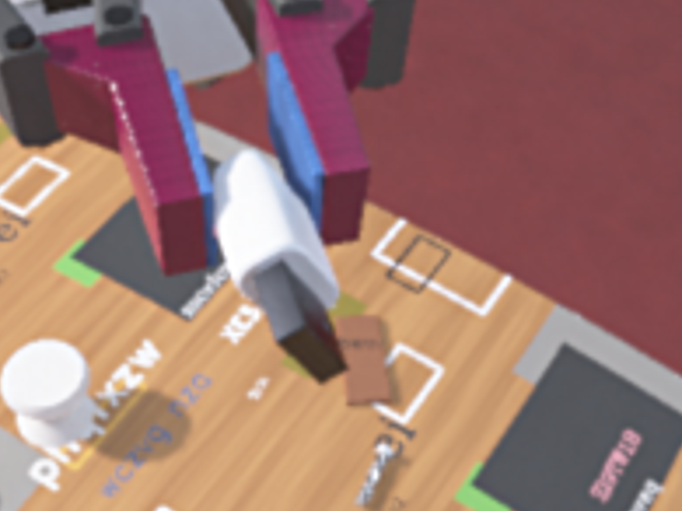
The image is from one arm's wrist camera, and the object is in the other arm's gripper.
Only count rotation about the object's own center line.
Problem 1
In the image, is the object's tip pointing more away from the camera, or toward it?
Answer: toward

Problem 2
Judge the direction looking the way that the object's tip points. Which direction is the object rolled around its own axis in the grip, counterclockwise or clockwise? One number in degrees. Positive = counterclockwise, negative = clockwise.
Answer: -30

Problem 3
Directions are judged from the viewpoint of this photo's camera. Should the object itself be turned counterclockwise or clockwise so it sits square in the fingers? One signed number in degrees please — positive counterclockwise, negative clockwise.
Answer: -30
